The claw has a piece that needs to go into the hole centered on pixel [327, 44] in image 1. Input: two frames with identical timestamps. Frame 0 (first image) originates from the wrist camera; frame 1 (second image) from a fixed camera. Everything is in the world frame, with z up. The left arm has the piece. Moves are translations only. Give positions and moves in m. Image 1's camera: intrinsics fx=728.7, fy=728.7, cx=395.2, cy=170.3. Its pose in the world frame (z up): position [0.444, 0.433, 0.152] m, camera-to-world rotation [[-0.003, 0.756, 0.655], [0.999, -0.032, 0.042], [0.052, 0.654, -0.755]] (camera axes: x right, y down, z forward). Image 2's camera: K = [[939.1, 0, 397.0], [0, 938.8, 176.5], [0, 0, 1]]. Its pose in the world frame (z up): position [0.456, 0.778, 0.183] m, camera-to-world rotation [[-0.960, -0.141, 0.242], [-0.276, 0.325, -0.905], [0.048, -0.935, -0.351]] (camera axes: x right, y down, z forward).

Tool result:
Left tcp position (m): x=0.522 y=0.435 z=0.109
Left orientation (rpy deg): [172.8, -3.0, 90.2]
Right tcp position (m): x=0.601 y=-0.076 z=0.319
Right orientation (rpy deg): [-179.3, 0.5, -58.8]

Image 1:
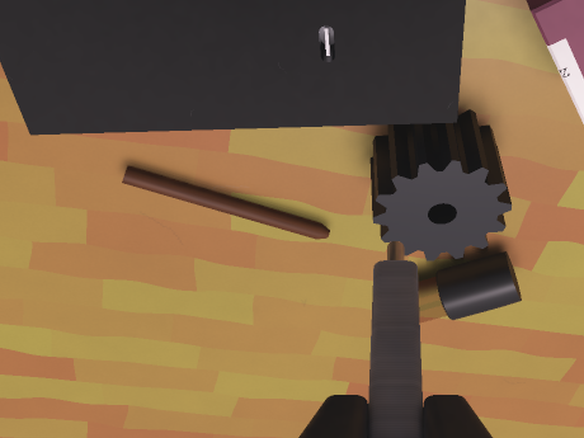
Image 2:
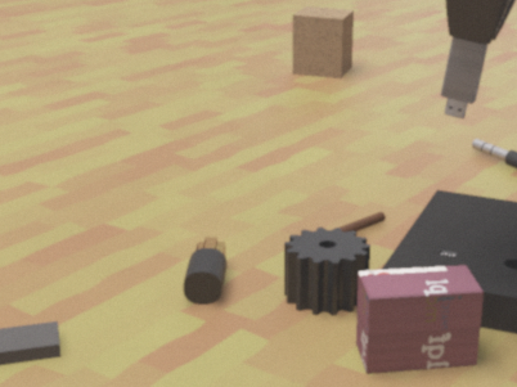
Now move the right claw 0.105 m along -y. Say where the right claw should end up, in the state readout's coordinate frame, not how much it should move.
x=0.601 y=-0.181 z=0.319
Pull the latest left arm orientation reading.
[172.8, -3.0, 90.2]
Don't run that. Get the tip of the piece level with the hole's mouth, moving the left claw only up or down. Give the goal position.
x=0.522 y=0.435 z=0.046
